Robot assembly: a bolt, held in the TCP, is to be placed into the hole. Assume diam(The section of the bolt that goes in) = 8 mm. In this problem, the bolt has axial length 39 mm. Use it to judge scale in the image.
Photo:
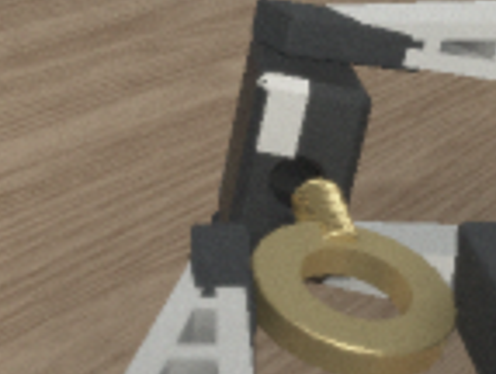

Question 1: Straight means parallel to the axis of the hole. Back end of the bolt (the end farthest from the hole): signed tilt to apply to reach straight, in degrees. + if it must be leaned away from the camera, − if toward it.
-18°
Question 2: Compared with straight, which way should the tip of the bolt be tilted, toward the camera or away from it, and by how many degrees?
Away from the camera, 18°
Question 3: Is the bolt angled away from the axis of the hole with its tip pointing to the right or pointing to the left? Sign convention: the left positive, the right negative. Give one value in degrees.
+3
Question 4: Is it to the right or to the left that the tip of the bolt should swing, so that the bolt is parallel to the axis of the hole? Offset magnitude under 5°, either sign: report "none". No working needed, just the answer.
none
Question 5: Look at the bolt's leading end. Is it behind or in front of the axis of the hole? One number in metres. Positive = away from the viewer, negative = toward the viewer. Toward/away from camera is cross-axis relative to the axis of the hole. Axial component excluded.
-0.0001
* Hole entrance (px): [297, 186]
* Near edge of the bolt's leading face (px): [311, 179]
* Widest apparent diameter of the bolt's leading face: 50 px
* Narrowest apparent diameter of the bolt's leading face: 40 px
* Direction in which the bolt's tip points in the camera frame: [-0.12, -0.58, 0.81]
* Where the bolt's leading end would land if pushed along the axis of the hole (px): [311, 181]
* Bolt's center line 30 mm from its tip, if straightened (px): [335, 268]
